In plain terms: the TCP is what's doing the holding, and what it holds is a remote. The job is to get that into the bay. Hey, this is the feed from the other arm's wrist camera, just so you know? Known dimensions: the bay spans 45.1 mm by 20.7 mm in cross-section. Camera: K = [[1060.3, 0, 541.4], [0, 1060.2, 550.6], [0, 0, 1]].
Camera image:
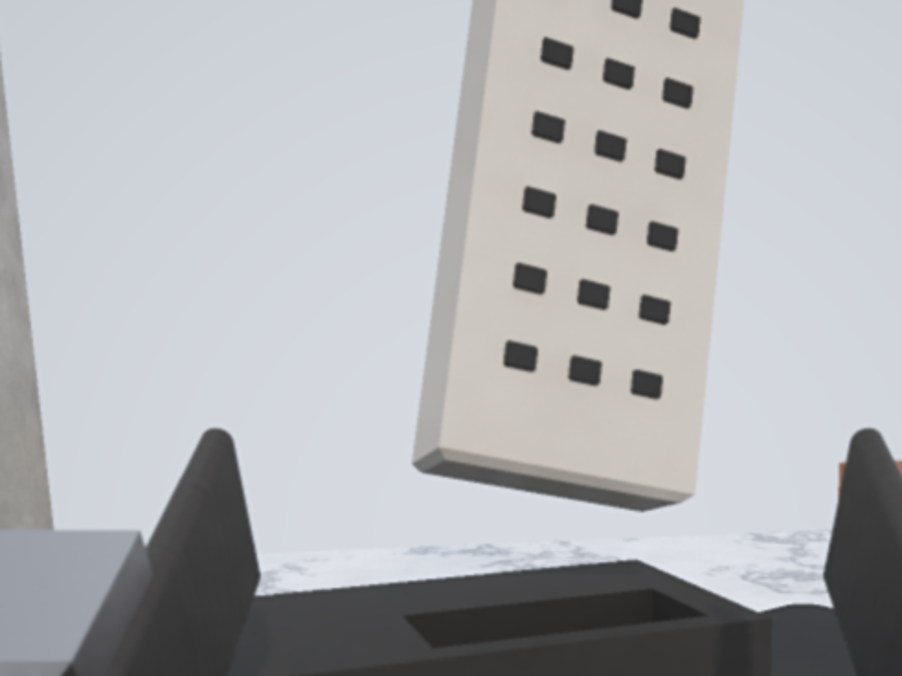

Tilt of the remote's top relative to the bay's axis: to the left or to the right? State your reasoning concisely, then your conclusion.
Tip at (551, 488)
50 mm back along its center line: (586, 186)
If it were straight, that would be at (544, 152)
The difference has a component of 42.7 px to the right
At about 6.45 px/mm, that's 42.7 / 6.45 = 6.6 mm
Its top leans asin(6.6 / 50) = 8° that way, so its tip points to the left
Final answer: Right
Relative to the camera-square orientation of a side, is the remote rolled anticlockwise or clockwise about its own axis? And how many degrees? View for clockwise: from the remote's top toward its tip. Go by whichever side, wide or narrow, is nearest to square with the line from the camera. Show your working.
Across its tip, its midline runs from (432, 466) to (661, 507)
Square to the camera, that would run from (429, 474) to (673, 502)
So it's rolled about 20° anticlockwise
Final answer: Anticlockwise, 20°
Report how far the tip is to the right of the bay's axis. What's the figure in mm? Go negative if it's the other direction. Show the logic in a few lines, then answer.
Tip at (551, 488), bay at (553, 615)
Gap along the axis ≈ 20.6 mm
Pushed straight in, it lands at (553, 615)
Its miss has a component of 0.3 px to the right
Scale that way ≈ 6.22 px/mm
Offset = 0.3 / 6.22 = 0.0 mm
Final answer: 0.0
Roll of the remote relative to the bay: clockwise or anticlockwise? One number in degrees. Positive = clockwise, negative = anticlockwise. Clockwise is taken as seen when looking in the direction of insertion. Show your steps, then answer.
Across its tip, its midline runs from (432, 466) to (661, 507)
Matched to the bay, that would run from (432, 466) to (661, 507)
So it's rolled about 0°
Final answer: 0
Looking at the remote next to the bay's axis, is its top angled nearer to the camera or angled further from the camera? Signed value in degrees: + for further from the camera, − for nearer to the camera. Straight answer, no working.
18
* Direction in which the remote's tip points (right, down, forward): [-0.11, 0.99, -0.12]
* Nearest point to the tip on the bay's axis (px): (551, 488)
